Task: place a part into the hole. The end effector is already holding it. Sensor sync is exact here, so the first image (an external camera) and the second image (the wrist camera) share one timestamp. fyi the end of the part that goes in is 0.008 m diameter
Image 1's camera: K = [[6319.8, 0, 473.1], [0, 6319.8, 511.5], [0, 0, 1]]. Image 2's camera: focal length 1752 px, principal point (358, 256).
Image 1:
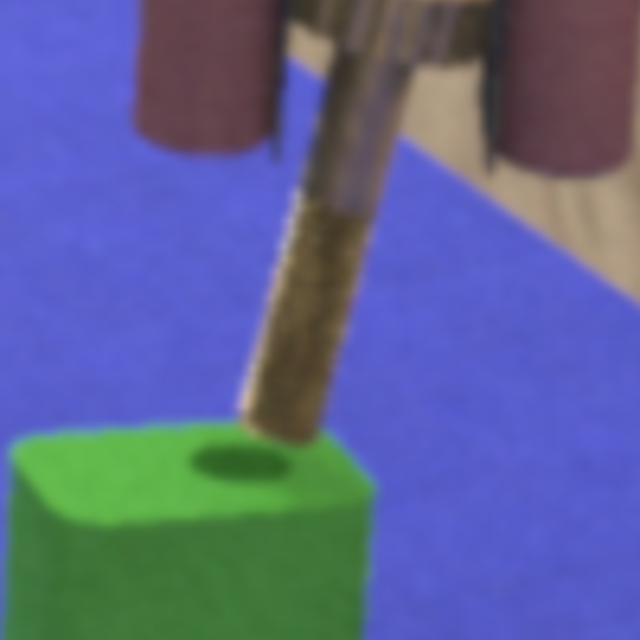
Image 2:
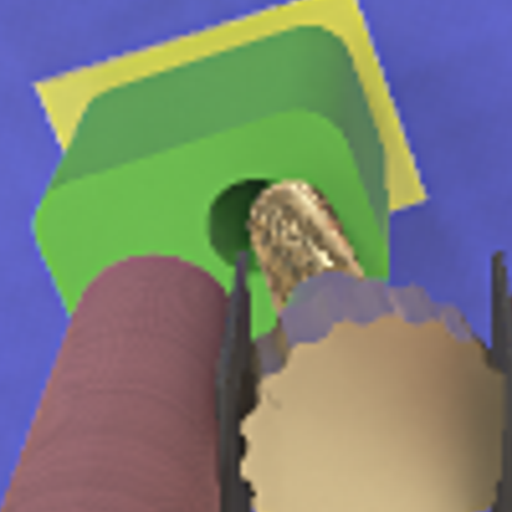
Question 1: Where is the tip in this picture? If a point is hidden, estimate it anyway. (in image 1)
(277, 431)
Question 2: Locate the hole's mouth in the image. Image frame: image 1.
(240, 463)
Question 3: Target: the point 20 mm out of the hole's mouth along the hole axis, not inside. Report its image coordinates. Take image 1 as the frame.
(254, 259)
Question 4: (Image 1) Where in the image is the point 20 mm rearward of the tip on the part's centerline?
(329, 229)
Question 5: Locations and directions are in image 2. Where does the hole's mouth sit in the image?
(257, 227)
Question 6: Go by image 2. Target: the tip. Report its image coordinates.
(290, 219)
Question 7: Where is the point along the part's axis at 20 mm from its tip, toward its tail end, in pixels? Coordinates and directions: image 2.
(323, 301)
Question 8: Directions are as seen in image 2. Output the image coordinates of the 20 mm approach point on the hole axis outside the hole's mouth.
(243, 316)
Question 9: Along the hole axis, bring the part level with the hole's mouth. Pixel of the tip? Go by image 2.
(292, 209)
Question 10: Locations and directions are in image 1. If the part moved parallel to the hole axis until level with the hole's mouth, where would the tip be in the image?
(275, 458)
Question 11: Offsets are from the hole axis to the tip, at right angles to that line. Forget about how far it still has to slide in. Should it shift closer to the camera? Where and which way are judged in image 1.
Yes
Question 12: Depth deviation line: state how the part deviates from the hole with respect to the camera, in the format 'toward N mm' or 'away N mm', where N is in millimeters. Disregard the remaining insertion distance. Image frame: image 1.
away 1.9 mm
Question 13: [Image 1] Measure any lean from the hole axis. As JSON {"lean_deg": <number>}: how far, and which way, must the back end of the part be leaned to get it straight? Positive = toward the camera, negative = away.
{"lean_deg": 2}
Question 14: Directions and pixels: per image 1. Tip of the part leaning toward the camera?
Yes
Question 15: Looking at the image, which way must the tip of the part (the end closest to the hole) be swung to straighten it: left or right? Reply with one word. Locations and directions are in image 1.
right
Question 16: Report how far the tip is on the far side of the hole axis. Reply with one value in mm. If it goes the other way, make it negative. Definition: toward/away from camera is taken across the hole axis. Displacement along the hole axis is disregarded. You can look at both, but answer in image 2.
-2.2
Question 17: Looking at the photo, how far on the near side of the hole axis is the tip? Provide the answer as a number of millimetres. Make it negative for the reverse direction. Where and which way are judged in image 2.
+2.2
